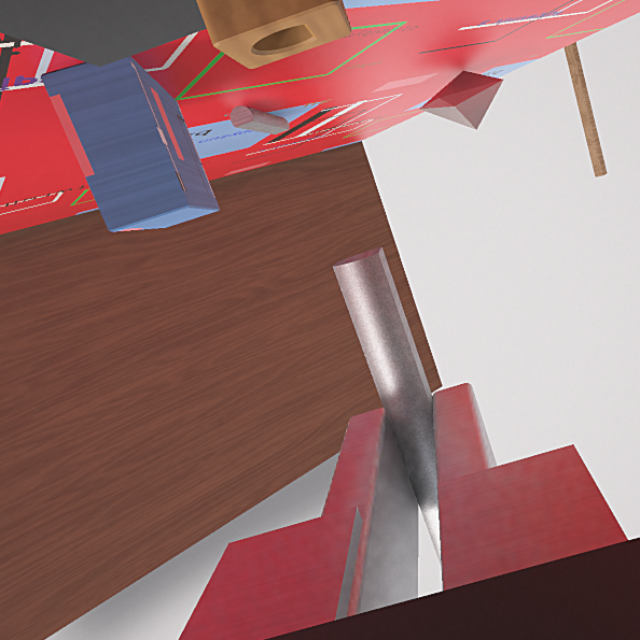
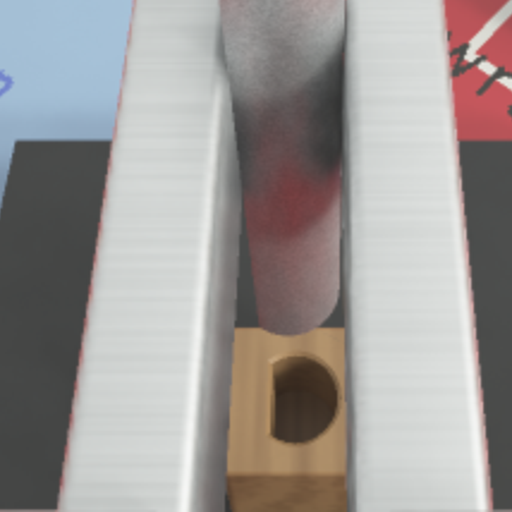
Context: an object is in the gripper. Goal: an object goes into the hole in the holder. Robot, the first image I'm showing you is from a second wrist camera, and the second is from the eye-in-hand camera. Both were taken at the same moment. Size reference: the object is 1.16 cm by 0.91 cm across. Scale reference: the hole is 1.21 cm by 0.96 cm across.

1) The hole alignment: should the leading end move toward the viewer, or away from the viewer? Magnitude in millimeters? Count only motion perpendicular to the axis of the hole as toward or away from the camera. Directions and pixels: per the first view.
0 mm
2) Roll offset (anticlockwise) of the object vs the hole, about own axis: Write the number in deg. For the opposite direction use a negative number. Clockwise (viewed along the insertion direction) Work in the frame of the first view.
0
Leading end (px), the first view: (363, 255)
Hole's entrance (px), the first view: (289, 40)
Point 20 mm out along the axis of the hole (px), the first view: (330, 158)
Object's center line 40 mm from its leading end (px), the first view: (430, 448)
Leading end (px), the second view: (289, 286)
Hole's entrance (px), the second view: (295, 397)
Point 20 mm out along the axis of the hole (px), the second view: (292, 344)
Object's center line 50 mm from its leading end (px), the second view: (272, 27)
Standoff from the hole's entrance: 38 mm
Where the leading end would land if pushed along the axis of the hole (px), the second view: (295, 396)
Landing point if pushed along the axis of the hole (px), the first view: (288, 40)
